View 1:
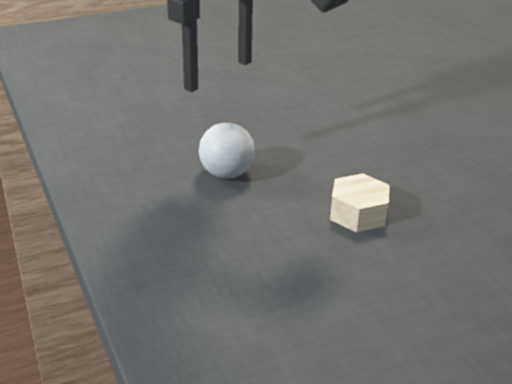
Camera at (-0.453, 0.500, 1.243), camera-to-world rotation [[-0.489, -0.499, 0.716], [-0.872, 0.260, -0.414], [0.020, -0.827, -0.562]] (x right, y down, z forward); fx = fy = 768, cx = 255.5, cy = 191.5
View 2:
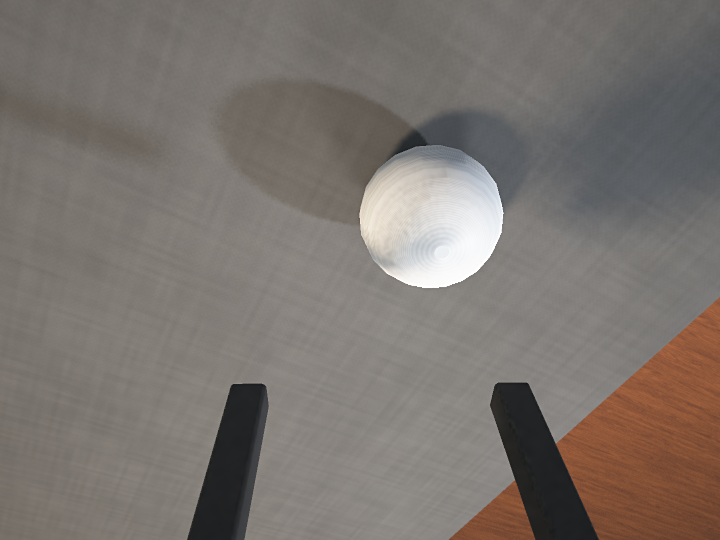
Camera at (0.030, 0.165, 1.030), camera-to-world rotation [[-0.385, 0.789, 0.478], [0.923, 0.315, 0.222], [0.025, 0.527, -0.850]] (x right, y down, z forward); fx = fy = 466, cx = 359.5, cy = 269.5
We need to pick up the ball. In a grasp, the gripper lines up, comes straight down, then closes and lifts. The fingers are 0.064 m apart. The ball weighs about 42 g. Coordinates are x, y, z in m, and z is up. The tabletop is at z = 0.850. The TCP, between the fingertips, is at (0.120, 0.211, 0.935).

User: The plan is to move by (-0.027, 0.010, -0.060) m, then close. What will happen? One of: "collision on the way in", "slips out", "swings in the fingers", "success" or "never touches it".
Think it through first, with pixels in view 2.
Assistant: Open fingertips: (339, 230) and (509, 231)
Their height above the table: 0.025 m
Way in: clear.
The fingers overlap it by 0.026 m from their tips.
Width at the pads: 0.050 m
Once gripped, the pads press on it about 10° from head-on.
Weight: about 42 g
Center of mass: (429, 217), 0.006 m horizontally from the middle of where it's gripped
The pads can hold that.
Answer: success

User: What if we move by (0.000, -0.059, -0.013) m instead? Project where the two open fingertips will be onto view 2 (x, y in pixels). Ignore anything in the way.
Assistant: (70, 304) and (300, 304)

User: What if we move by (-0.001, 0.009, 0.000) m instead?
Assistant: (298, 399) and (519, 398)

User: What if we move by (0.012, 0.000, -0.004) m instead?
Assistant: (258, 410) and (467, 409)

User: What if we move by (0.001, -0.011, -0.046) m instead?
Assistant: (255, 292) and (431, 292)

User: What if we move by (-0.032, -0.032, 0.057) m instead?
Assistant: (41, 495) and (518, 489)

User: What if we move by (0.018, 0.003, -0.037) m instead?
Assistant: (275, 352) and (446, 352)

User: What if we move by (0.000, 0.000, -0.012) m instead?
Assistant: (273, 364) and (480, 363)

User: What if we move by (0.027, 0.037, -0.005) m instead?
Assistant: (353, 464) and (540, 462)
